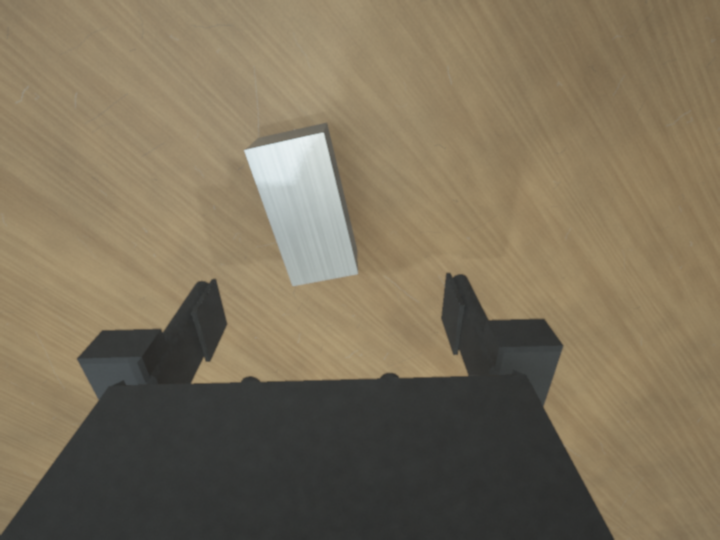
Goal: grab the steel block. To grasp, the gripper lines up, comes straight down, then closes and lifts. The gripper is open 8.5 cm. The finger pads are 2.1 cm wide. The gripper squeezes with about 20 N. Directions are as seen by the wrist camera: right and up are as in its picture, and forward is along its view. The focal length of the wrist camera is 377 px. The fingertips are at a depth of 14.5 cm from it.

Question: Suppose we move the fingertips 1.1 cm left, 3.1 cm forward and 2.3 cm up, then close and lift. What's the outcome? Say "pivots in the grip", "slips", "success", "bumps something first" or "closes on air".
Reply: success

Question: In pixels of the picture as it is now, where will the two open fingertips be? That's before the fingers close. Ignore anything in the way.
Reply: (222, 247) and (404, 242)

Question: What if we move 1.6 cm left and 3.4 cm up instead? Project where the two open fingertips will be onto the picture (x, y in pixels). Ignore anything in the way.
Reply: (180, 213) and (401, 208)

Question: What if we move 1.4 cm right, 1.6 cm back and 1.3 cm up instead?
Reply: (248, 267) and (494, 261)

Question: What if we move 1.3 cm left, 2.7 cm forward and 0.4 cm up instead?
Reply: (215, 287) and (401, 282)

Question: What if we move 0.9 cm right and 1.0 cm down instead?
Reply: (247, 328) and (467, 322)
